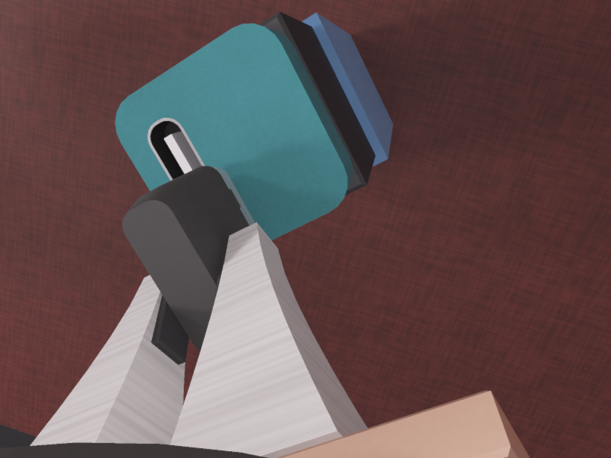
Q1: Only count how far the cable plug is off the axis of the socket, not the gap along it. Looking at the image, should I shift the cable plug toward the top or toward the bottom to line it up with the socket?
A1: Shift it toward the top of the image.
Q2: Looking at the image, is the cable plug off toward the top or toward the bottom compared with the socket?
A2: It's off toward the bottom of the image.
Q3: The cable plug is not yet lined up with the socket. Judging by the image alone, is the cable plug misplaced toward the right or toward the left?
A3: Toward the right
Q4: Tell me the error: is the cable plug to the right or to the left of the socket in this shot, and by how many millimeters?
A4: To the right, 12 millimeters
